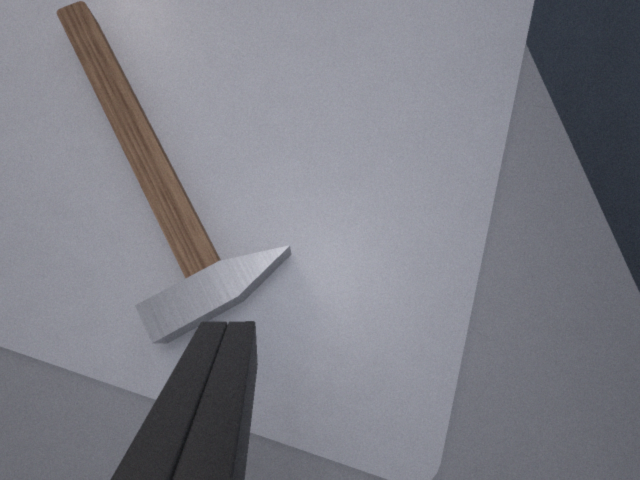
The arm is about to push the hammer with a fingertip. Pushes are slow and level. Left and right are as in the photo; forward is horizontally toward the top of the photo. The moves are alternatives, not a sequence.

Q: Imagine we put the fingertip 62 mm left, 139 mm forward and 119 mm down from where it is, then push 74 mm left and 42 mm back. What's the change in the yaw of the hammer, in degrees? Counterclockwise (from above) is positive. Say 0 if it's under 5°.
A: 38

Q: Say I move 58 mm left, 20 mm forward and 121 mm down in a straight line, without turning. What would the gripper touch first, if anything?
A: The hammer

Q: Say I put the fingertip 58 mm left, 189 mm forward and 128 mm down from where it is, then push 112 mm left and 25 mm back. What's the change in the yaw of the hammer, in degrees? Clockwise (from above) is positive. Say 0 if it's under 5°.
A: -25

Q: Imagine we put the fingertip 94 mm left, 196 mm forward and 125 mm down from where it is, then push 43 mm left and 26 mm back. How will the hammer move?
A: It slides, and turns counterclockwise by about 15° (seen from above).

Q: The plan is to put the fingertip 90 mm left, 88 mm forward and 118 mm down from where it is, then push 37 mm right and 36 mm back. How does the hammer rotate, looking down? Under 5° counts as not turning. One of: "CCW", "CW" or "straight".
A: CW

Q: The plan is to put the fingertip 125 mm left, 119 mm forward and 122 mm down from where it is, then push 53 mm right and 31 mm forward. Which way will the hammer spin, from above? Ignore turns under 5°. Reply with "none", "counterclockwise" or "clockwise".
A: clockwise

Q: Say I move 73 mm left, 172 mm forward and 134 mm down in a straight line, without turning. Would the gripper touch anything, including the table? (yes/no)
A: yes

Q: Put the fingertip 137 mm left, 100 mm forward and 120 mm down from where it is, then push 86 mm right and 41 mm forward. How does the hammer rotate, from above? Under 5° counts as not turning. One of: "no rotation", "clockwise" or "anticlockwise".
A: clockwise

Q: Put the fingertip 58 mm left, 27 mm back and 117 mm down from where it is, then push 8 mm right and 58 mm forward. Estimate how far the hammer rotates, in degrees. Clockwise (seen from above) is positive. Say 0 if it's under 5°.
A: 21

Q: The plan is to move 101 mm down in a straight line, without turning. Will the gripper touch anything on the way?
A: No

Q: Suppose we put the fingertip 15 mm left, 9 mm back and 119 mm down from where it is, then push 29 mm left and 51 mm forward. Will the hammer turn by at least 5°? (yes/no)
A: no

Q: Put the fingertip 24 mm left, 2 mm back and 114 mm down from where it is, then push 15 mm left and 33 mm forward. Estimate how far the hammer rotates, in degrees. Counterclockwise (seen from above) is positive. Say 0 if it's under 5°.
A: 0

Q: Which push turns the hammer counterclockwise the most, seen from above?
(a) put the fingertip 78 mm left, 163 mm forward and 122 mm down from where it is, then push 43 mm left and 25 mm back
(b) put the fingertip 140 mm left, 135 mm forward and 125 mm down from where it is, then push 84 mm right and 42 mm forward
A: (a)
